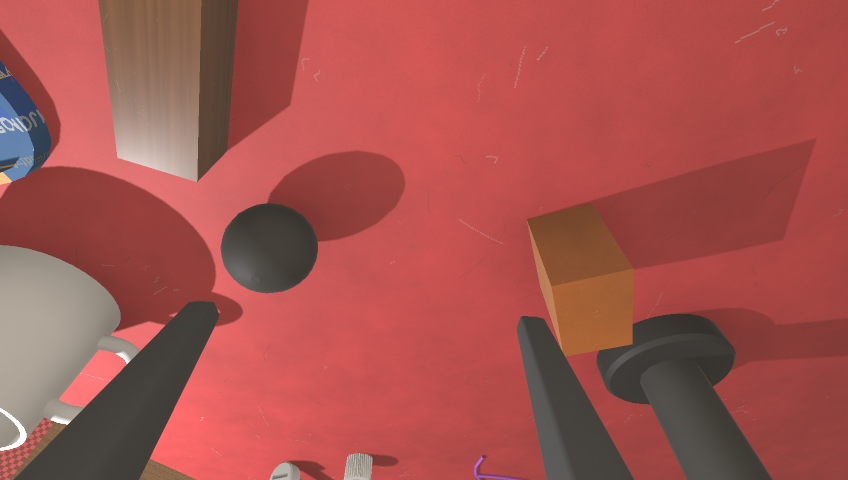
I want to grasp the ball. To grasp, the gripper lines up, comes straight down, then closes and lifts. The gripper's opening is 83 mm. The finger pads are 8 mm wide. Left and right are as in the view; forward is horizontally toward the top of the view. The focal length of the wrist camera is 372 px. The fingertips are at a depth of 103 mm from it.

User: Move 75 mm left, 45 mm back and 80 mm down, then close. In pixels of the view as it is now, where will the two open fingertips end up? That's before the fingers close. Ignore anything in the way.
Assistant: [169, 248] and [331, 257]

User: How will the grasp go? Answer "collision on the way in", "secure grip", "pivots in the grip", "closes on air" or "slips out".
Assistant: secure grip

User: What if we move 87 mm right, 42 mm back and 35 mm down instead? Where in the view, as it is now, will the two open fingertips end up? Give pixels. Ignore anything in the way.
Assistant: [497, 313] and [691, 322]

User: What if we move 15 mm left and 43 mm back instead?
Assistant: [217, 390] and [457, 400]

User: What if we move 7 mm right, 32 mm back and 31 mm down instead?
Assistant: [298, 304] and [508, 313]
